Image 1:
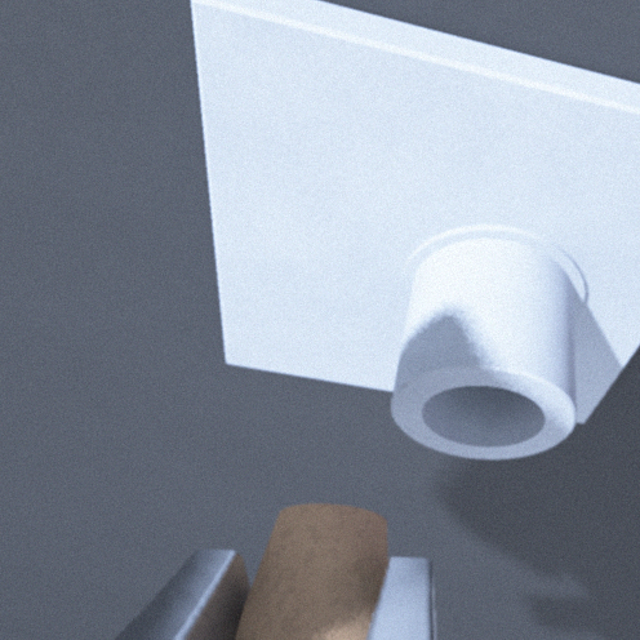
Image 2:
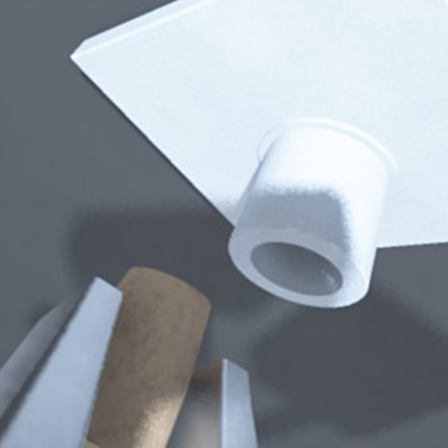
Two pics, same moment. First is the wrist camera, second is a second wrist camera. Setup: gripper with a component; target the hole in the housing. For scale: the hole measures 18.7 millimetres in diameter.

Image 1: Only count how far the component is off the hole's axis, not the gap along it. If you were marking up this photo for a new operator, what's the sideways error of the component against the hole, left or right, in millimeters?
Left, 19 mm

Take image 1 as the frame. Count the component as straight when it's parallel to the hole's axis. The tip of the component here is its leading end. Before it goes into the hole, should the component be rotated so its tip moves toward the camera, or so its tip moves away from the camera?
It should be rotated so its tip moves away from the camera.

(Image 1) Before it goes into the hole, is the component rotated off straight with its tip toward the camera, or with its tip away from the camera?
It's rotated with its tip toward the camera.

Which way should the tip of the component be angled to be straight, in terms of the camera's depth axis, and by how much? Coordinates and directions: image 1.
Away from the camera, 5.5°

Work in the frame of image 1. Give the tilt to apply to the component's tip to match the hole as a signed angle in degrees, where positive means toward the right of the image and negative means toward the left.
+2.3°

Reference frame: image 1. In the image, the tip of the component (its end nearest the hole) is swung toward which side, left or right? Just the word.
left

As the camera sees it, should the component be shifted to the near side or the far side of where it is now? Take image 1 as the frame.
the near side

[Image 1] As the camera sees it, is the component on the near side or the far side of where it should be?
the far side
